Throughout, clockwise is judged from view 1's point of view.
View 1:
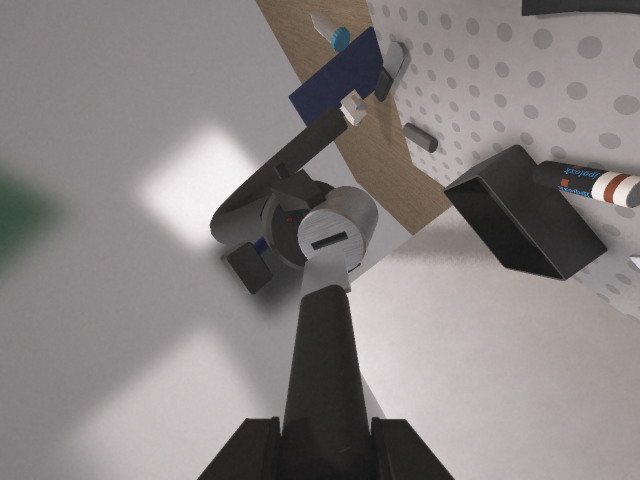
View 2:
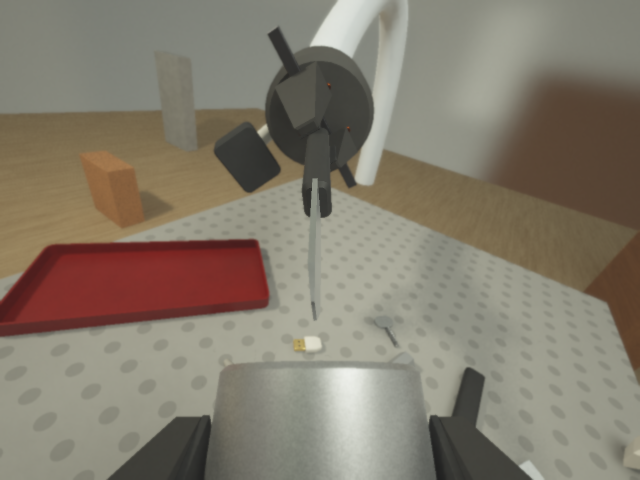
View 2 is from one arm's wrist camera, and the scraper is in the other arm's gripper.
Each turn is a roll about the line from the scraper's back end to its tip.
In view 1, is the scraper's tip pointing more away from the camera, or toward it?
away

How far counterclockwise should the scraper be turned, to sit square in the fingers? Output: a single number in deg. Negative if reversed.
-24.2

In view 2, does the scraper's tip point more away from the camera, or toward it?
toward
